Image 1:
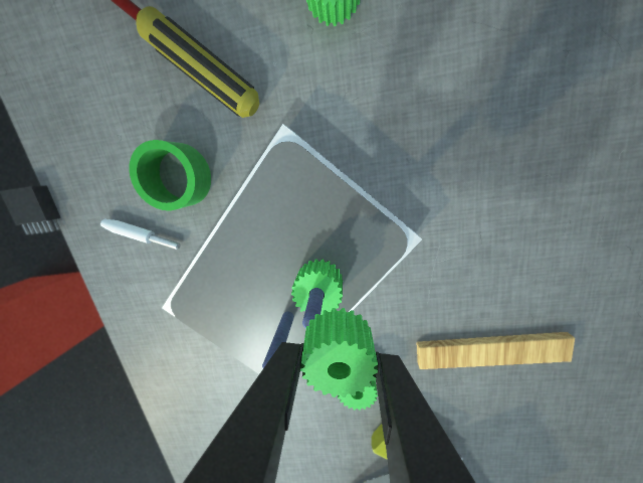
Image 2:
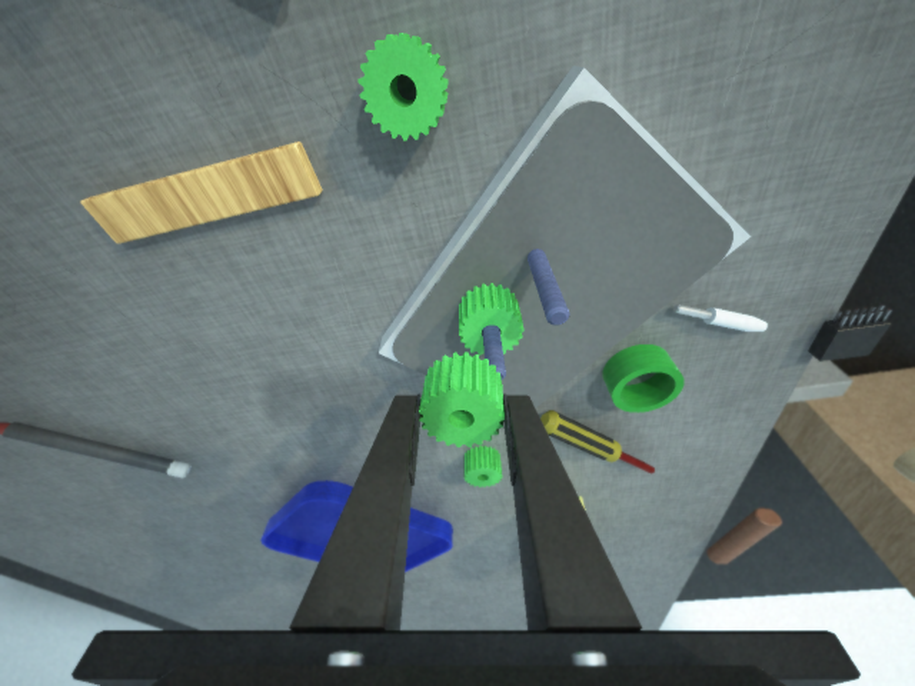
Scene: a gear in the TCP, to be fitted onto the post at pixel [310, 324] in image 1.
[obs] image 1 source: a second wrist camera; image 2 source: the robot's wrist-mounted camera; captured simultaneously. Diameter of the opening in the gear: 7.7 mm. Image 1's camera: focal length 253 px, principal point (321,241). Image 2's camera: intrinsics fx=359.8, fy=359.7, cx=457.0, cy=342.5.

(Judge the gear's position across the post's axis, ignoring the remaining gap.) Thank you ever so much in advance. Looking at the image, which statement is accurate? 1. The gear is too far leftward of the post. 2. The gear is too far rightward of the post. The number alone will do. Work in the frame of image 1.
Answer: 2

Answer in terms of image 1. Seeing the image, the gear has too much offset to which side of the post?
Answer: The right

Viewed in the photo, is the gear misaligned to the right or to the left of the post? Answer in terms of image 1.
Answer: Right

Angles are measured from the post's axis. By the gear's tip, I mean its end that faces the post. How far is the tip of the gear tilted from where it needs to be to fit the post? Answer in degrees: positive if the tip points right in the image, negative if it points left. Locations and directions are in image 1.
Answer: -3.0°

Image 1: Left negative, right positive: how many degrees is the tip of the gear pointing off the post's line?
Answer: -3.0°

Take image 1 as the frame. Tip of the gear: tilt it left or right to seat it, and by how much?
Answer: Right by 3.0°

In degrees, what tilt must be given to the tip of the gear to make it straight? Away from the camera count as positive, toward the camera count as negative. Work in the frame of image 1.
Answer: +5.1°

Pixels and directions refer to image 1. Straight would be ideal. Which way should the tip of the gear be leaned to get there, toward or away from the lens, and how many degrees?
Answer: Away from the lens, 5.1°

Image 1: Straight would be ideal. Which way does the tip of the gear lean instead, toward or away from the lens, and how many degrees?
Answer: Toward the lens, 5.1°
